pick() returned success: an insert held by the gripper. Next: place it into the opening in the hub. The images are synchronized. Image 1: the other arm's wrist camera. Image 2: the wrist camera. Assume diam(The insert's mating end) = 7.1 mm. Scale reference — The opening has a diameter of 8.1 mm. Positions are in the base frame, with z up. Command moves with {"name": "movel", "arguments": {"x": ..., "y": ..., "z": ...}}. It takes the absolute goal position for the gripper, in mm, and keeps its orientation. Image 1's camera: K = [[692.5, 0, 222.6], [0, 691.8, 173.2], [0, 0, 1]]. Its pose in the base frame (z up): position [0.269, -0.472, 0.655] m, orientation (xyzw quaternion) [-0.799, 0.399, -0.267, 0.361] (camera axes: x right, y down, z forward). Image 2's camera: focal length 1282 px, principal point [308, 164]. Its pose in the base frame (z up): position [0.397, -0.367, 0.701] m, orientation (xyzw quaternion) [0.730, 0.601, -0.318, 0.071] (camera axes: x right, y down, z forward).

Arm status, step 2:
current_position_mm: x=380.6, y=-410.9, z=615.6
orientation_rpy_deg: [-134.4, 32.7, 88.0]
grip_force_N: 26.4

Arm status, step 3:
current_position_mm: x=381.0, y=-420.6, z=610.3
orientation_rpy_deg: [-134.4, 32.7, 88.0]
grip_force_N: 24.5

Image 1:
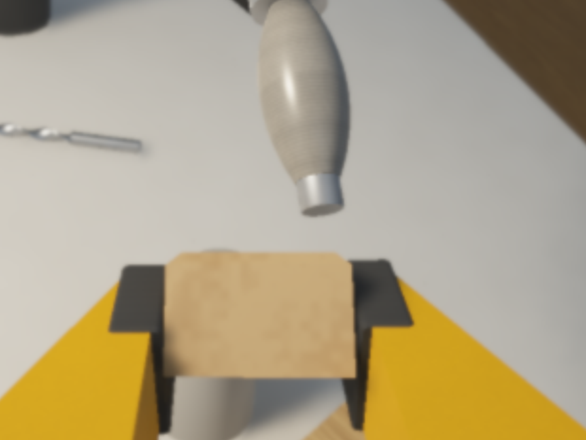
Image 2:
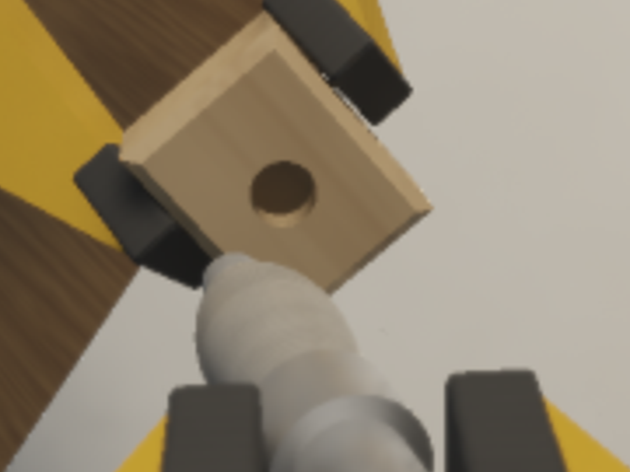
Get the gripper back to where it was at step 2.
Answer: {"name": "movel", "arguments": {"x": 380.6, "y": -410.9, "z": 615.6}}

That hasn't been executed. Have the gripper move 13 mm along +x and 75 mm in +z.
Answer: {"name": "movel", "arguments": {"x": 394.0, "y": -420.6, "z": 685.3}}

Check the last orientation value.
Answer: [-134.4, 32.7, 88.0]

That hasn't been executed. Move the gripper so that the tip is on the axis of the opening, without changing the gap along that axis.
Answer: {"name": "movel", "arguments": {"x": 374.8, "y": -412.5, "z": 609.9}}
